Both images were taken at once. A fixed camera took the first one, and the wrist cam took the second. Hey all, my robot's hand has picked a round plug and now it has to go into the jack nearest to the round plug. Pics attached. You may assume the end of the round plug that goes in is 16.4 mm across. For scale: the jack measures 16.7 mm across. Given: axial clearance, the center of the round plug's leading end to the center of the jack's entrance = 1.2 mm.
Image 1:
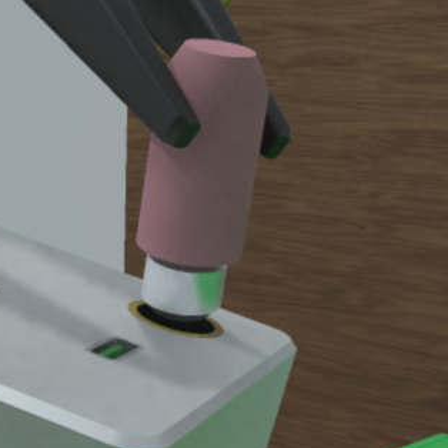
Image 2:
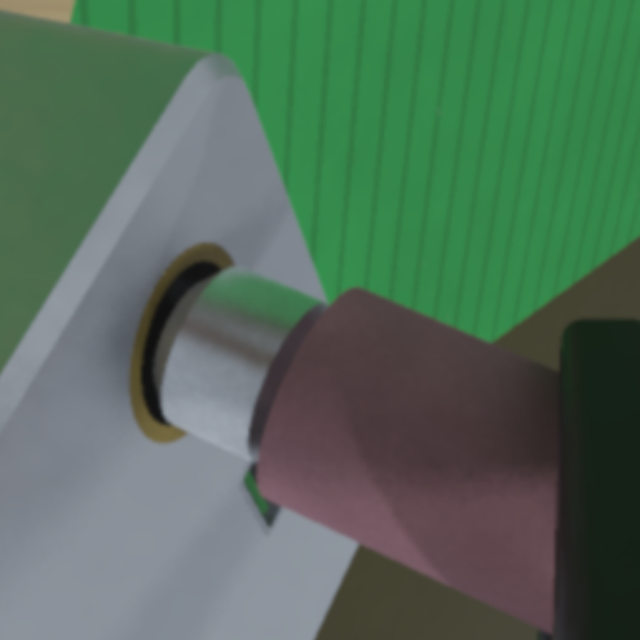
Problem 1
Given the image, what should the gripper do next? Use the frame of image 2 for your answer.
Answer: Swing the round plug's back end 8 degrees toward the top of the picture and 6 degrees nearer to the camera, pivoting on its tip. Shift the round plug 0.7 mm toward the bottom of the picture and 2.9 mm further from the camera. Then guide it straight in.
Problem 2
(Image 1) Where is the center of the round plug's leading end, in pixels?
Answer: (179, 309)
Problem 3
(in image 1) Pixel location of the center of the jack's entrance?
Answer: (175, 318)
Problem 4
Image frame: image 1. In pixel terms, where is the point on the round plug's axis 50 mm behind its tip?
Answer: (216, 74)
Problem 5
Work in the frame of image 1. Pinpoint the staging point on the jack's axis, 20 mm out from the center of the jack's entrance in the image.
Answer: (202, 226)
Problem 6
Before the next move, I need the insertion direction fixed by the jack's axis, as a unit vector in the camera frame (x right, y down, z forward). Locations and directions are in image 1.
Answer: [-0.29, 0.95, 0.14]
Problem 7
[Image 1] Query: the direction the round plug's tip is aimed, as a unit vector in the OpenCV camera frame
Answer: [-0.17, 0.94, 0.28]
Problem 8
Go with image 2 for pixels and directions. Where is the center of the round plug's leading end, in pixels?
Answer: (186, 335)
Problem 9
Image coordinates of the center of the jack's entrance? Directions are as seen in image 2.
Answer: (188, 343)
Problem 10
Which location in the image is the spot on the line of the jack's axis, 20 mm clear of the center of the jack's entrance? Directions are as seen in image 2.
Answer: (373, 396)
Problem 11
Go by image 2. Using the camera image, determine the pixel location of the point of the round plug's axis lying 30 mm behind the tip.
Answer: (470, 463)
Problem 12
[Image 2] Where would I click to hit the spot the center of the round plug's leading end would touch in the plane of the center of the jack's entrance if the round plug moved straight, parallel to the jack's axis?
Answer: (176, 332)
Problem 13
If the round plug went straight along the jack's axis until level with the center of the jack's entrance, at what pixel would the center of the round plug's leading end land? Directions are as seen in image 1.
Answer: (178, 315)
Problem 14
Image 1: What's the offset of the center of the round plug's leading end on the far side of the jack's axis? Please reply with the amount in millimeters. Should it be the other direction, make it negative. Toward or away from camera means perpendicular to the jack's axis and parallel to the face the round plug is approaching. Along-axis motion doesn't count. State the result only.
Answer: 3.0
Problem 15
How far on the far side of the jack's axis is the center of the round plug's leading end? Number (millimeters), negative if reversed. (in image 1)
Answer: 3.0
